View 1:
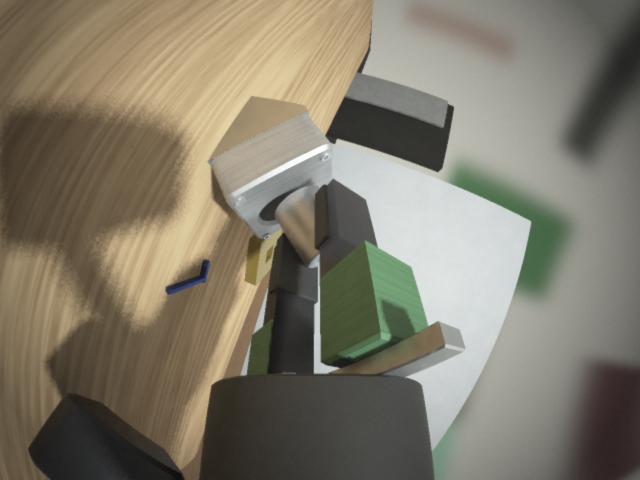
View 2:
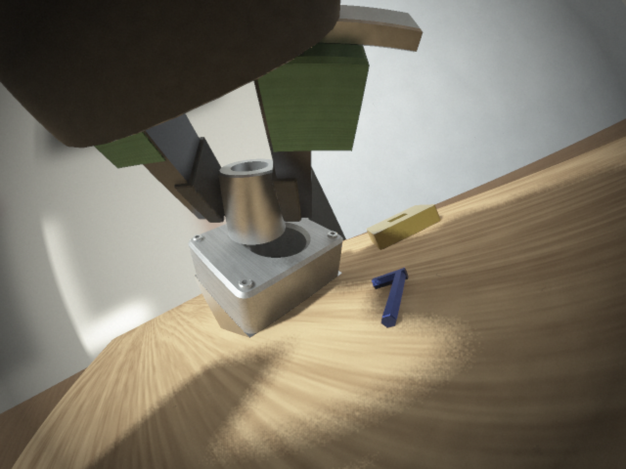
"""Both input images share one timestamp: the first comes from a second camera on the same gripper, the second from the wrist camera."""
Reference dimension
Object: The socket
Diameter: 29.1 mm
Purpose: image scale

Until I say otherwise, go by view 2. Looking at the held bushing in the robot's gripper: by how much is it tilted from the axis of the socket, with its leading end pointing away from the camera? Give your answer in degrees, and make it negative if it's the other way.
-2

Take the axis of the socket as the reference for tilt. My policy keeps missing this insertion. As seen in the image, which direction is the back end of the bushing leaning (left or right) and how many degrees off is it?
Left, 3 degrees

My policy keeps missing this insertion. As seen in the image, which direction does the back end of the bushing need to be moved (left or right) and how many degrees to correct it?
Right, 3 degrees

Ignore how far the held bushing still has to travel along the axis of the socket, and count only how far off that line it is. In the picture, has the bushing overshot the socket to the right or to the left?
It has overshot to the left.

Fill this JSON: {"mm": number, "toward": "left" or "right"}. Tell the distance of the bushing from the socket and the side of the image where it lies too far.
{"mm": 10, "toward": "left"}
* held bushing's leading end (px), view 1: (298, 204)
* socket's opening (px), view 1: (284, 208)
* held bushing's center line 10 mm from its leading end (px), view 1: (308, 218)
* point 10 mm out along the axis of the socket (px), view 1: (292, 222)
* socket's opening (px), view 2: (277, 237)
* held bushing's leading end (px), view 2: (256, 229)
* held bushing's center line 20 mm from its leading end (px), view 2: (252, 190)
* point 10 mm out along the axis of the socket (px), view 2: (277, 220)
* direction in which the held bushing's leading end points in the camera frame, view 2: [0.01, 0.87, 0.49]
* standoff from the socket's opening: 5 mm
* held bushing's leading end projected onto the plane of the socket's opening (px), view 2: (257, 237)
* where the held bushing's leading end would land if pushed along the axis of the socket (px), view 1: (293, 196)
